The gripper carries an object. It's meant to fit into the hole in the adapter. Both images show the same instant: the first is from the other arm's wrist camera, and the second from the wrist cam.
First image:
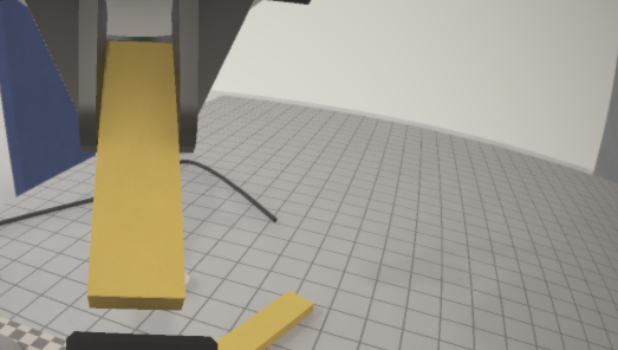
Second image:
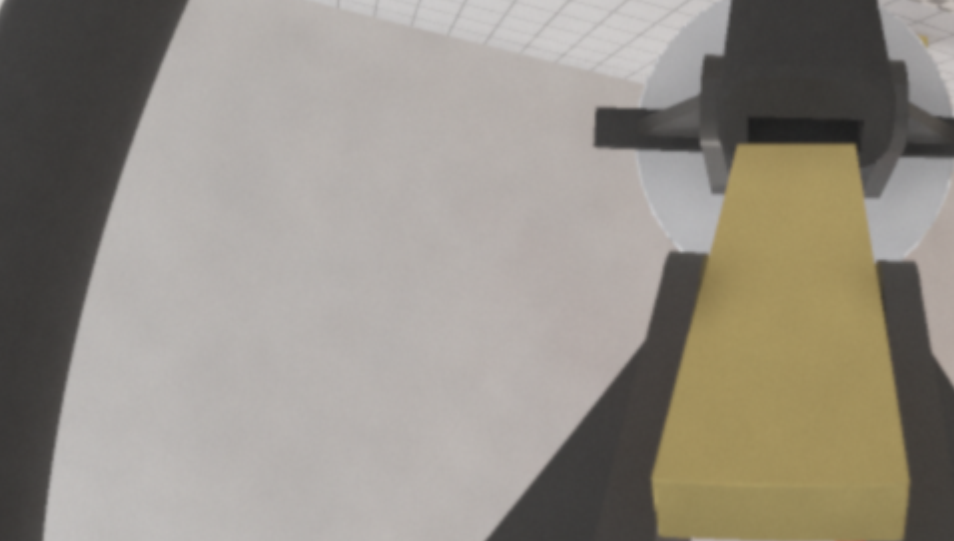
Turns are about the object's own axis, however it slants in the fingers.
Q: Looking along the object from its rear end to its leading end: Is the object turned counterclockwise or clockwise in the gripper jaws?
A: counterclockwise
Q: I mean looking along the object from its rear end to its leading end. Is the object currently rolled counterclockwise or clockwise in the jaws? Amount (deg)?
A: counterclockwise, 2°
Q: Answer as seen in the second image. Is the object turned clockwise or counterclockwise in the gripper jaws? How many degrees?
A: counterclockwise, 2°
